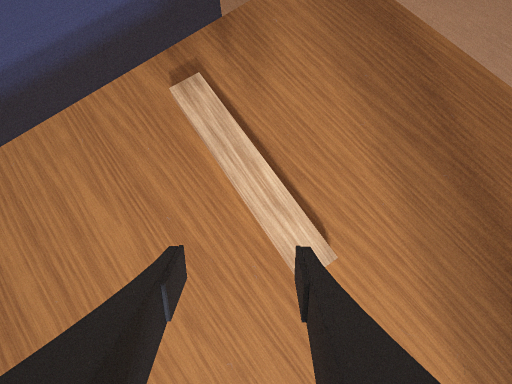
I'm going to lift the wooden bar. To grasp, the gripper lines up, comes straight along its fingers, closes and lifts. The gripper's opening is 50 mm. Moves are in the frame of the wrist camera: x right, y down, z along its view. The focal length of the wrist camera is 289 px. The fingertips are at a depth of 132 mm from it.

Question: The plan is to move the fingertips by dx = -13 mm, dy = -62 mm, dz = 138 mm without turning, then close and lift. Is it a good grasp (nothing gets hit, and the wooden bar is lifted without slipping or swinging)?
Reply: No

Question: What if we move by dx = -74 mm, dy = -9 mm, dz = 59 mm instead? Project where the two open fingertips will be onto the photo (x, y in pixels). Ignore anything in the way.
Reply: [95, 226] and [170, 226]

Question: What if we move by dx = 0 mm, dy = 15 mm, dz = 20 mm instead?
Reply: [194, 281] and [289, 282]
